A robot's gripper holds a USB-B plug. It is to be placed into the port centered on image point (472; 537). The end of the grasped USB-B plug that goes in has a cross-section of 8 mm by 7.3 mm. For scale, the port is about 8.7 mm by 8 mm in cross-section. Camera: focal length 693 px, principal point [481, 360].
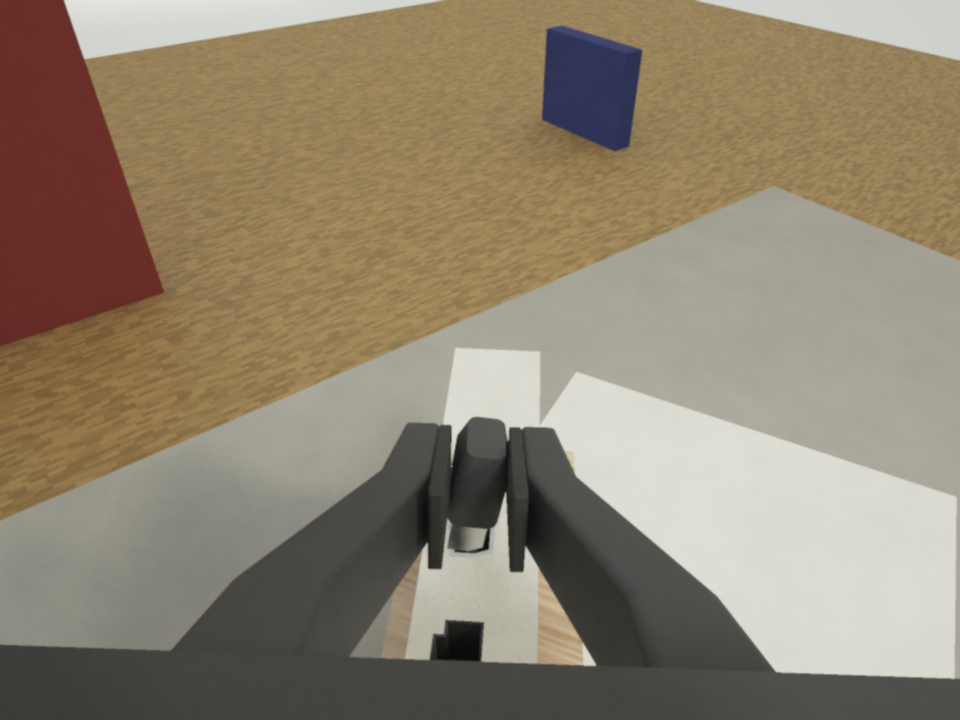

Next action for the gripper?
Tilt the USB-B plug's upper end 8.2° to the left and 2.8° further from the camera, pivoting on its leading end. Roll it 3.1° clockwise, as seen from its upper end. Shift the USB-B plug 1.7 mm to the right and 10.2 mm further from the camera. Then slide it straight in.
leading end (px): [465, 534]
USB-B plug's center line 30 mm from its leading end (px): [486, 438]
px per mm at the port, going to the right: 4.3
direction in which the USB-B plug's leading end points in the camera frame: [-0.14, 0.74, 0.66]
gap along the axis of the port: 14.8 mm
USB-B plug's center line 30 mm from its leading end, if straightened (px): [462, 432]
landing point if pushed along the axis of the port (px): [466, 575]
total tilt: 8.7°
